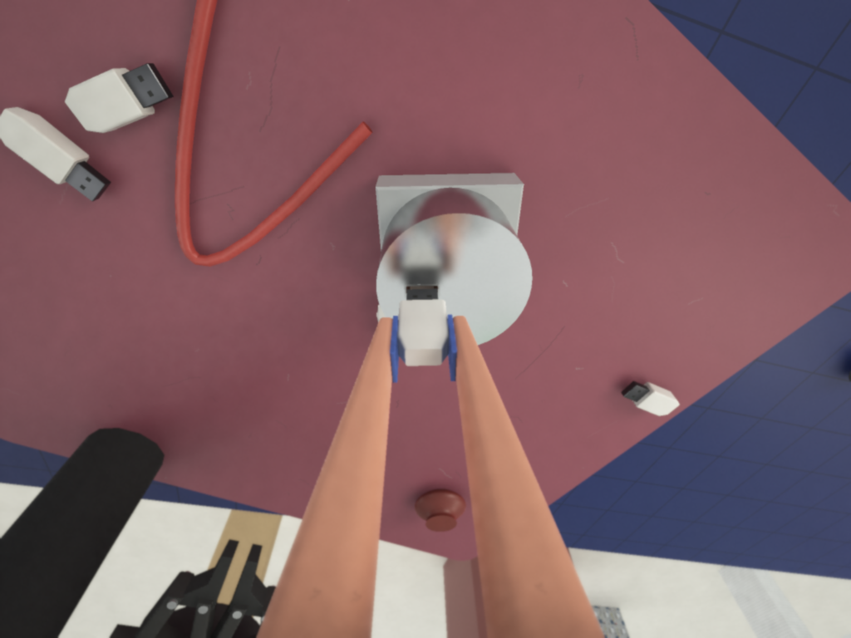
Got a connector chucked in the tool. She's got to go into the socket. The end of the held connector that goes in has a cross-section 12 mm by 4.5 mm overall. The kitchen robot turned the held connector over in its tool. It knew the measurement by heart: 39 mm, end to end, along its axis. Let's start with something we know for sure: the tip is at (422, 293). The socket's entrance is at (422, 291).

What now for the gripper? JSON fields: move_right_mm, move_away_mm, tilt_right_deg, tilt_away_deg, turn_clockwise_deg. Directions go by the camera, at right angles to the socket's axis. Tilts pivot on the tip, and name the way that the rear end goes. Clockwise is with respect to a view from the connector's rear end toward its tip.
{"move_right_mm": 0.0, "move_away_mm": -0.2, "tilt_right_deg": 0, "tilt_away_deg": 0, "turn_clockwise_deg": 0}
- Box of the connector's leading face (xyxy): [406, 288, 437, 298]
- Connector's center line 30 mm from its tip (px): (423, 340)
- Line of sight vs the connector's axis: 31°
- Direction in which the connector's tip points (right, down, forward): [-0.02, -0.57, 0.82]
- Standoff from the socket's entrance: 1 mm
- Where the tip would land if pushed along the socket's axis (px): (422, 292)
